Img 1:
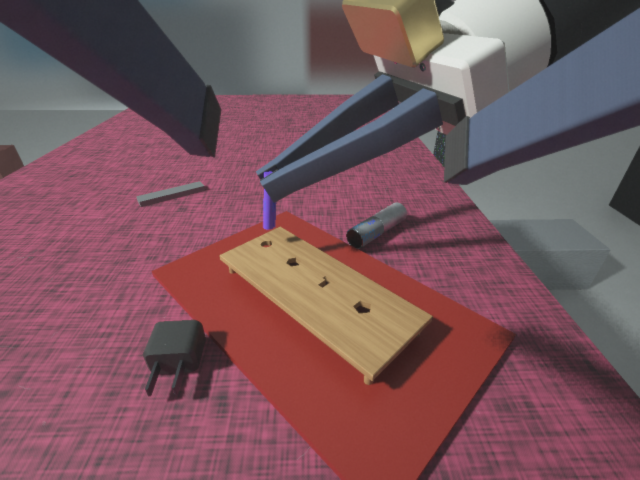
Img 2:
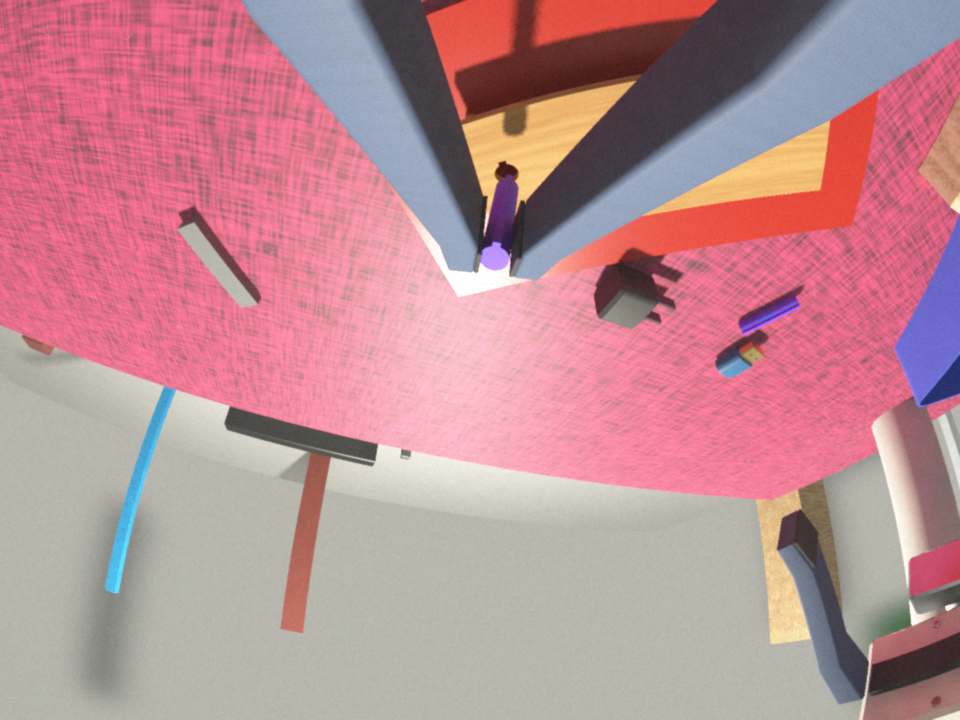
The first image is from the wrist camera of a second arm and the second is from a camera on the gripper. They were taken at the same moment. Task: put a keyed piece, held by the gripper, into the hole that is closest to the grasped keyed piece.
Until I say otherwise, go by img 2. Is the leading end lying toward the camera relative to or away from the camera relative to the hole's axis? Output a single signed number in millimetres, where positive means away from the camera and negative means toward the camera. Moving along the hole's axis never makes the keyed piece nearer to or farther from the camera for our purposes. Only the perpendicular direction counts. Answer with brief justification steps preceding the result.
Img 2: leading end at (507, 188), hole at (506, 173)
Img 1: leading end at (268, 227), hole at (266, 244)
Let g be the gap along the axis, d the offset away from img 2's camera, and s the offset to the right in img 2
s ≈ 0.2 mm
In img 2 it looks 4.9 mm out along the axis: 0.52 g + 0.86 d = 4.9
In img 1 it looks 11.9 mm out along the axis: 0.83 g - 0.15 d - 0.54 s = 11.9
Solving: g = 14.0 mm, d = -2.7 mm
=> -2.7
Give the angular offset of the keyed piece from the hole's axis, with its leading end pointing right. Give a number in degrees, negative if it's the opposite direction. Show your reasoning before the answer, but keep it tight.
Leading end at (507, 188)
30 mm back along its center line: (498, 236)
If it were straight, that would be at (506, 248)
The difference has a component of 8.5 px left
At about 3.71 px/mm, that's 8.5 / 3.71 = 2.3 mm
Its back end leans asin(2.3 / 30) = 4° that way, so its leading end points right
=> 4
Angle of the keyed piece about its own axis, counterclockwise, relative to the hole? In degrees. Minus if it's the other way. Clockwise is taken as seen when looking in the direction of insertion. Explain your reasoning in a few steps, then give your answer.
Across its leading end, its midline runs from (495, 186) to (518, 190)
Matched to the hole, that would run from (496, 191) to (518, 185)
So it's rolled about 27° clockwise
=> -27
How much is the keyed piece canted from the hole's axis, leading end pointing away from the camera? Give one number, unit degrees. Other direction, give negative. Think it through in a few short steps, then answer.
If it were straight, the keyed piece would be seen about 33° from end-on
It's seen about 26° from end-on
Its back end leans 33 - 26 = 7° toward the camera, so its leading end points away from the camera
=> 7
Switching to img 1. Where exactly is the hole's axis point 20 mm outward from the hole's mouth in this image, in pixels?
(264, 221)
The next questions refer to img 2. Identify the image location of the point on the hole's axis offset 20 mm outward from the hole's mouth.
(506, 205)
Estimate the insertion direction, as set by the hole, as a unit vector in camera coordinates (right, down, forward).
[0.05, -0.83, 0.56]
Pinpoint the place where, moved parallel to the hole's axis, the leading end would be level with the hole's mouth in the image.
(507, 167)
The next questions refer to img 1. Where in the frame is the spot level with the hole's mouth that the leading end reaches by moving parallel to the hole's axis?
(270, 243)
